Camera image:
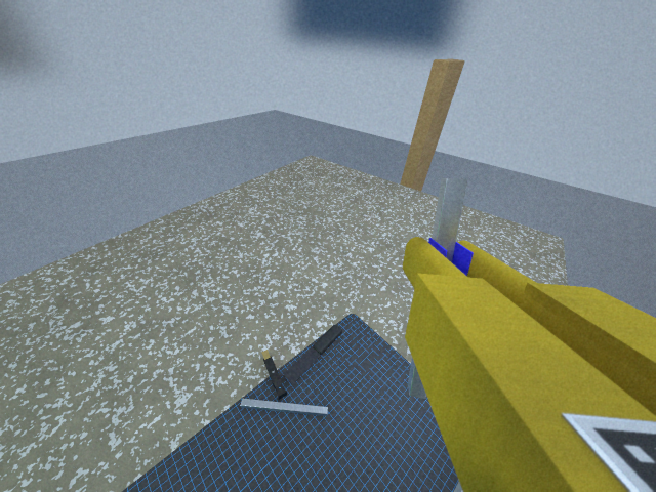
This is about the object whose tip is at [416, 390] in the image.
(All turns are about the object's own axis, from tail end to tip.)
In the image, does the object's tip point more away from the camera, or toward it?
away
